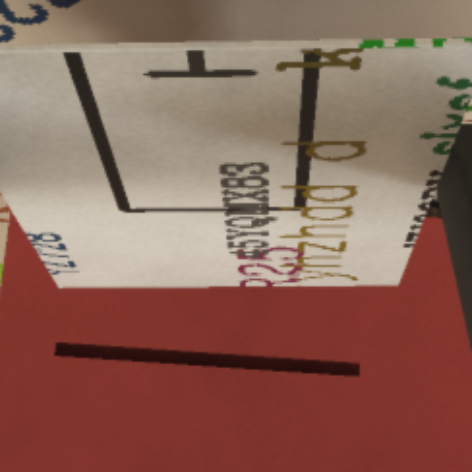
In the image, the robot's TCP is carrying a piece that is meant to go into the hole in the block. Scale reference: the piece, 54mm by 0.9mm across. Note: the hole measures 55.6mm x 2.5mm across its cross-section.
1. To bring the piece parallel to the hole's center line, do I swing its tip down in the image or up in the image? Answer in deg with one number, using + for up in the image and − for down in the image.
1

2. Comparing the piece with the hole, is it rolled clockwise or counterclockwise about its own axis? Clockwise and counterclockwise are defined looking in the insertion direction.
counterclockwise

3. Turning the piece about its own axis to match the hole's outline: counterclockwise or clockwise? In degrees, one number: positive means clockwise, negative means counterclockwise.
3

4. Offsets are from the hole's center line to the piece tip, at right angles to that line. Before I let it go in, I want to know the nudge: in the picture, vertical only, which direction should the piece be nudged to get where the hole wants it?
Down

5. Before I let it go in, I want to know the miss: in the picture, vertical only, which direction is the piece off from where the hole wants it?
Up

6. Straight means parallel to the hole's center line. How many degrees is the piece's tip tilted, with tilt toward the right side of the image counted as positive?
8°

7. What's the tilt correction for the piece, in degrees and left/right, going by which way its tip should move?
8° left

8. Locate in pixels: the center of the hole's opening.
(208, 359)

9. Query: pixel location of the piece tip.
(227, 284)

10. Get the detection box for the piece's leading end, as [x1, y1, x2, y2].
[67, 280, 389, 288]

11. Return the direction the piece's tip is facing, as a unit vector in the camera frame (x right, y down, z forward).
[0.04, 0.45, 0.89]

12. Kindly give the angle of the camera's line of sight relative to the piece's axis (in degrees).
15

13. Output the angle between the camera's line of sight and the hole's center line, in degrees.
12

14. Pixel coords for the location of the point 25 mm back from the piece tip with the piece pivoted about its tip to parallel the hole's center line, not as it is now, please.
(246, 240)

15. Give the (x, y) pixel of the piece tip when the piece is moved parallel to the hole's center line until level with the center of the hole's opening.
(209, 325)

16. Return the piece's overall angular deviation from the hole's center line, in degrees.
8
